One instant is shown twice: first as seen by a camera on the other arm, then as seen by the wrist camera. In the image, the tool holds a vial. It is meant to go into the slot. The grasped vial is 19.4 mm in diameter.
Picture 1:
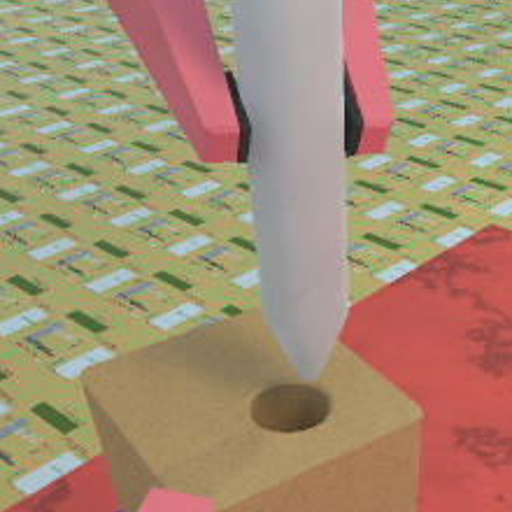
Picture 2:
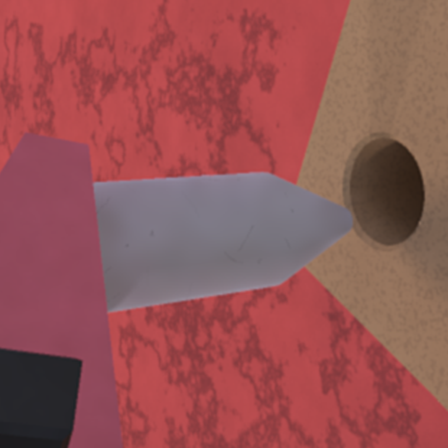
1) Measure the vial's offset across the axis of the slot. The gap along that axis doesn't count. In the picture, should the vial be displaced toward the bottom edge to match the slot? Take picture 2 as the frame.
No

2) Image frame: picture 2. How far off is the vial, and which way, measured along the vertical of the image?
4.5 mm toward the bottom

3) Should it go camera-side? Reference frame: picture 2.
Yes.
